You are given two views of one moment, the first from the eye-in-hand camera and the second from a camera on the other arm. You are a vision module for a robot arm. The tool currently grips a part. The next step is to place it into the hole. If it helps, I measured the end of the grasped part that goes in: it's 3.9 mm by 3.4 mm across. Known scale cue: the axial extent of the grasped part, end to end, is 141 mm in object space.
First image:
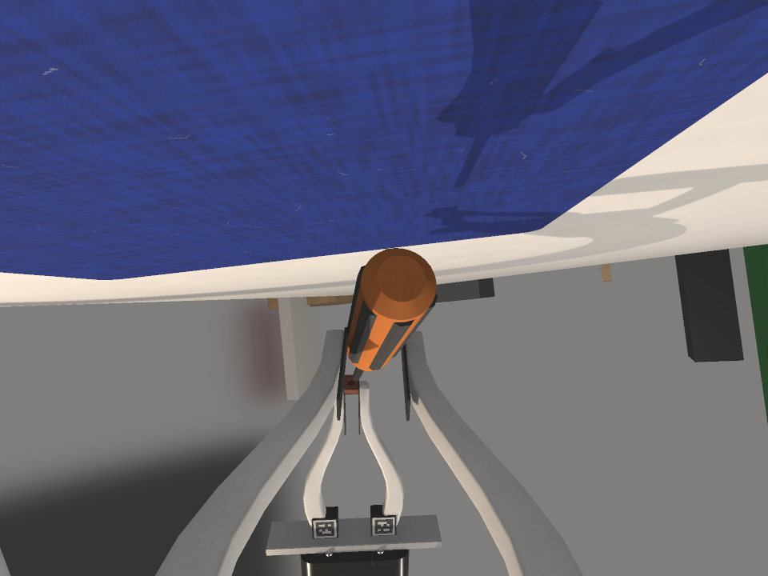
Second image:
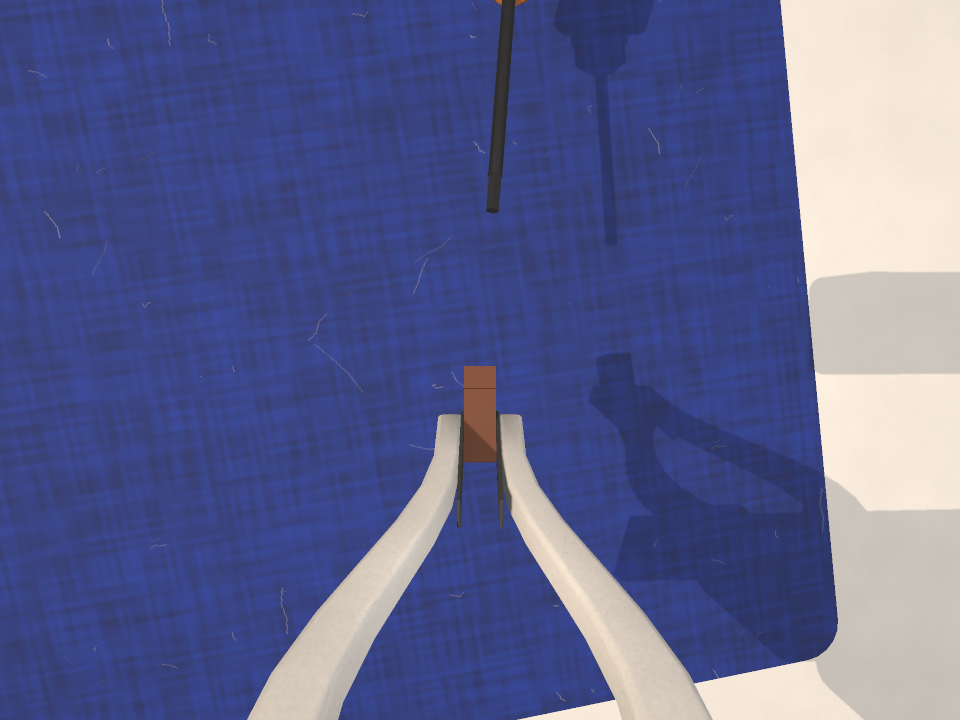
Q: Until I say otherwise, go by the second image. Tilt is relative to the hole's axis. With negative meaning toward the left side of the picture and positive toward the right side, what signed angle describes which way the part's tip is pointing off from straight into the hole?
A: -4°
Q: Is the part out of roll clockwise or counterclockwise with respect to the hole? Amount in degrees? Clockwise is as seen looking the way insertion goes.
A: Unclear from this view: somewhere between 5° clockwise and 28° counterclockwise. I'd look again from closer, or from another side.
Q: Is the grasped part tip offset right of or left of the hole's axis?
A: Right
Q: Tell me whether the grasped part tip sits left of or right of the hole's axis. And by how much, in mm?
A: Right, 3.4 mm
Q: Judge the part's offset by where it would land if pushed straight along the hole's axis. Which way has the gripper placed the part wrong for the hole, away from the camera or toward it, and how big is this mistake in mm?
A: Toward the camera, 3.3 mm.
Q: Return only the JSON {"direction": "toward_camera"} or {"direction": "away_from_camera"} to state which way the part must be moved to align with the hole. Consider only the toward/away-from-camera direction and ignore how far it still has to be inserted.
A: {"direction": "away_from_camera"}
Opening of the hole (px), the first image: [350, 382]
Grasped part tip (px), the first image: [356, 377]
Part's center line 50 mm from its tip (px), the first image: [364, 358]
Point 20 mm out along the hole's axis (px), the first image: [350, 377]
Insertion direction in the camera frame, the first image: [-0.05, 0.32, 0.94]
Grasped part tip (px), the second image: [492, 210]
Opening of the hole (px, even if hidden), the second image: [480, 368]
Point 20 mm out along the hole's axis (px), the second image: [480, 294]
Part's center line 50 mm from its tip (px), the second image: [505, 45]
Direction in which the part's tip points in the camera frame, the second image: [-0.08, 0.98, -0.18]
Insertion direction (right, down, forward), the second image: [0.00, 0.98, -0.18]
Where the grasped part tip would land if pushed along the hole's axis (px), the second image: [493, 366]
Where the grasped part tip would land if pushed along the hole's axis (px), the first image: [356, 388]
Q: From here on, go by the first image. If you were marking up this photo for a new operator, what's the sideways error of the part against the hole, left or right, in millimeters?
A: Right, 3.5 mm
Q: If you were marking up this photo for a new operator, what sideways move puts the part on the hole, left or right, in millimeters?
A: Left, 3.5 mm
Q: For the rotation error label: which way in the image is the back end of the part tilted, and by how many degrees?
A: Right, 4°
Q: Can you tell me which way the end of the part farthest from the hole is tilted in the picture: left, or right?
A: Right
